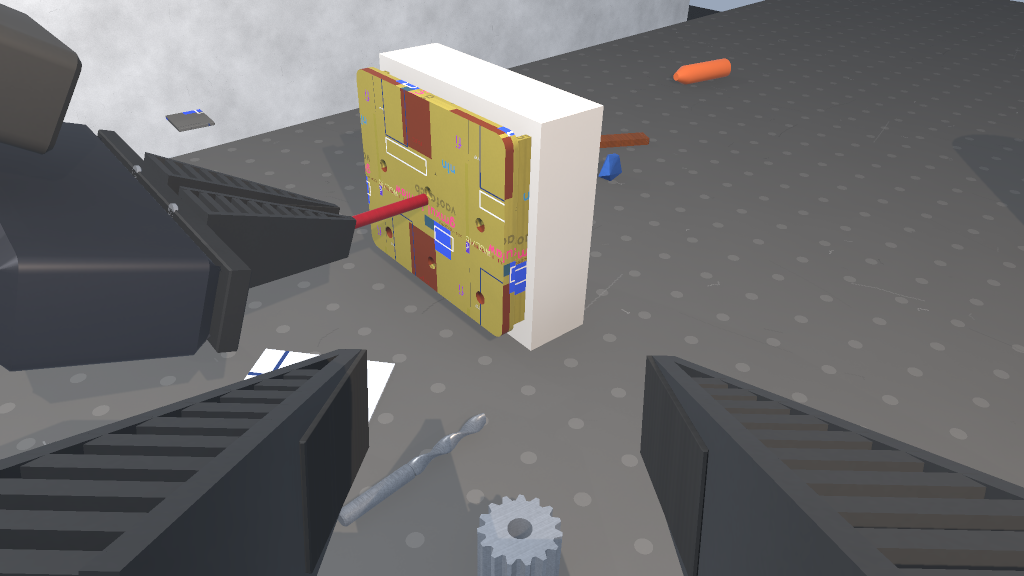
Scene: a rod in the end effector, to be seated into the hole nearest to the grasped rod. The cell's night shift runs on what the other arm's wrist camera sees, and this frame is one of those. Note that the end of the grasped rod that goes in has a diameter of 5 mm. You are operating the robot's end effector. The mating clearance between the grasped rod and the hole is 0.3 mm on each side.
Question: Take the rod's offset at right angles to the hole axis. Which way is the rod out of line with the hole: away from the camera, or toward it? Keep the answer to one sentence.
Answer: It is out of line away from the camera.
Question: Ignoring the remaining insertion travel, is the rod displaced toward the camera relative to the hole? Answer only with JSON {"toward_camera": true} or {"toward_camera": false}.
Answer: {"toward_camera": false}
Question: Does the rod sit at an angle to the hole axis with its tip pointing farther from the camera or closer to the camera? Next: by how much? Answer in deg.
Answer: 0°
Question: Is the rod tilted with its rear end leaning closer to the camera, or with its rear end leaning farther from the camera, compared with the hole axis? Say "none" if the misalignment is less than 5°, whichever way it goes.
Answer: none
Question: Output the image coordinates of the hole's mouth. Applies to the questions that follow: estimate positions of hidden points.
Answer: [428, 193]
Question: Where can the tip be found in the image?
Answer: [425, 199]
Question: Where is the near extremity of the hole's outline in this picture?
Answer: [431, 192]
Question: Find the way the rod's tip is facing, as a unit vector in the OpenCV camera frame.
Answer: [0.77, -0.34, 0.54]
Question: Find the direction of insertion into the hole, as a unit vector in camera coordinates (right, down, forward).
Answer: [0.77, -0.34, 0.54]
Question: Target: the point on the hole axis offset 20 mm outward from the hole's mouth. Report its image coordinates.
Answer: [385, 207]
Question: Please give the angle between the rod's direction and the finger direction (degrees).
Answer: 20°
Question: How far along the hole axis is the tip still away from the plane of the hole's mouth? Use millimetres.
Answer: 1.1 mm
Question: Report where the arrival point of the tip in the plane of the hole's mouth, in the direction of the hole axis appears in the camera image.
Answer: [427, 198]
